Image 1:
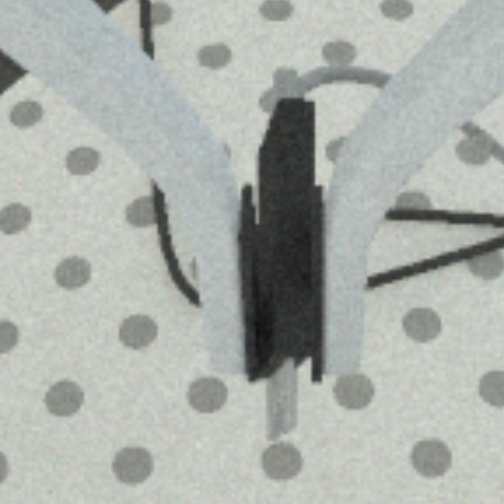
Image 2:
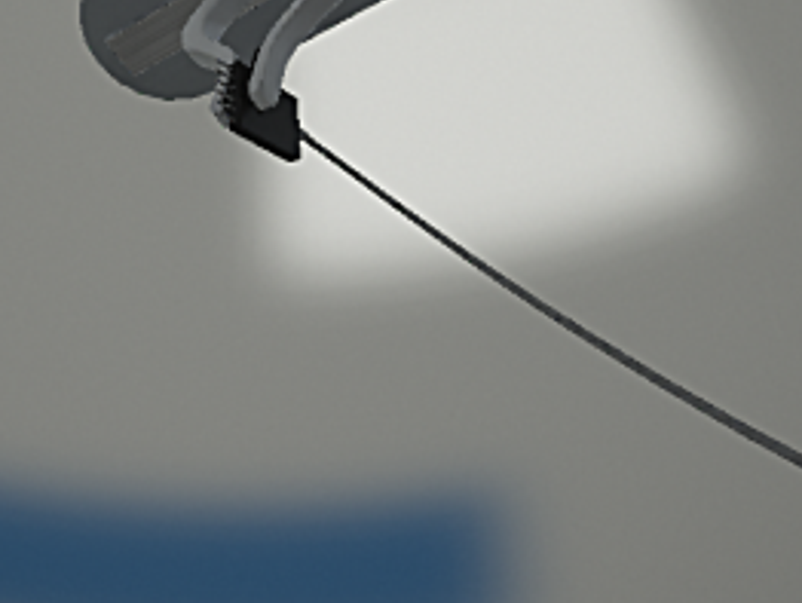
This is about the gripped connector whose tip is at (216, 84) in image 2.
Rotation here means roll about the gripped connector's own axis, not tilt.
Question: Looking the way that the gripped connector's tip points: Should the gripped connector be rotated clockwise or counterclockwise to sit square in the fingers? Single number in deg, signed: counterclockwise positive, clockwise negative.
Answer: -10
